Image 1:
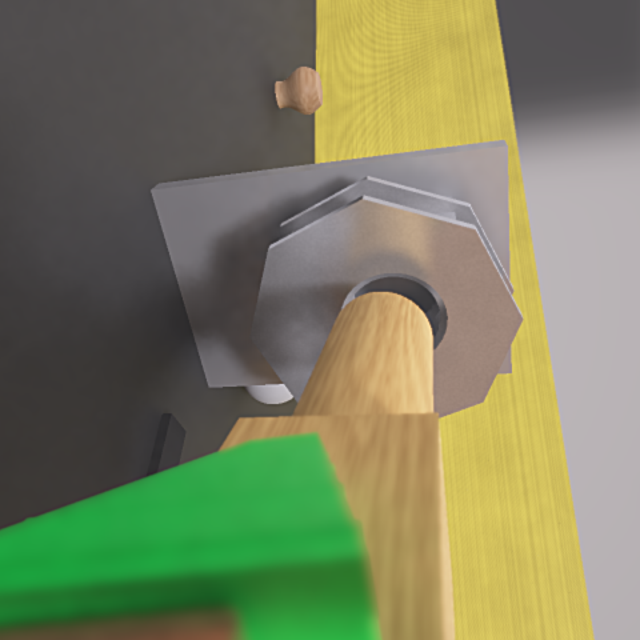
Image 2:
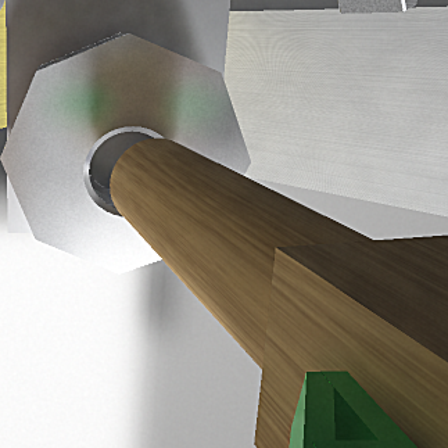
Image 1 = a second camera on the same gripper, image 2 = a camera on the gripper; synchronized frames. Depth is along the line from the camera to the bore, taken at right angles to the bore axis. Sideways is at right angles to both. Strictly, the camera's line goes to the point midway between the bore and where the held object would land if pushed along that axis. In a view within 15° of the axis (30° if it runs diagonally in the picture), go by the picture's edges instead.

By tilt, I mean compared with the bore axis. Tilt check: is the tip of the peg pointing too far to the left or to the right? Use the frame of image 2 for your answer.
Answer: left
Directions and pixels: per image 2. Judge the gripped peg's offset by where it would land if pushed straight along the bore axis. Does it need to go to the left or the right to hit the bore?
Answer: left
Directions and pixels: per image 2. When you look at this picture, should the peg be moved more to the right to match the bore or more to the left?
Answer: left
